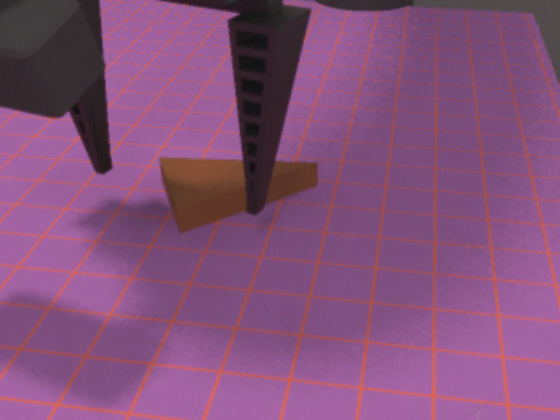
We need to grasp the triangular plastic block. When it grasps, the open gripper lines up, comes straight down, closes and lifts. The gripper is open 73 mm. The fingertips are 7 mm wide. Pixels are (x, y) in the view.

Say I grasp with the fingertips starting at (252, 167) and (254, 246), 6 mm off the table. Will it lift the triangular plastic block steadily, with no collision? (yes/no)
yes
